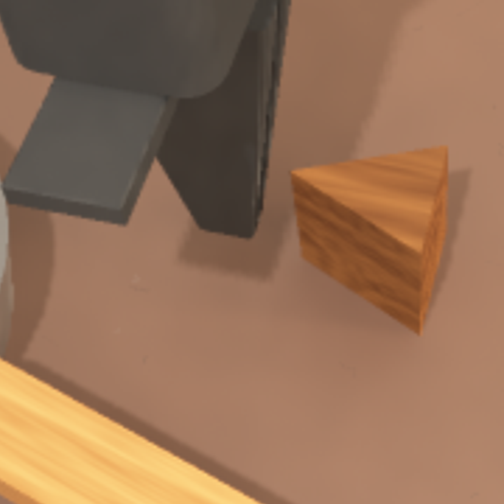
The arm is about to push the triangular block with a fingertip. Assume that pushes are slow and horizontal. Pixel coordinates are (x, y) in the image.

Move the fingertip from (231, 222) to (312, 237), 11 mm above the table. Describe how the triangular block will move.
It slides along with almost no turn.
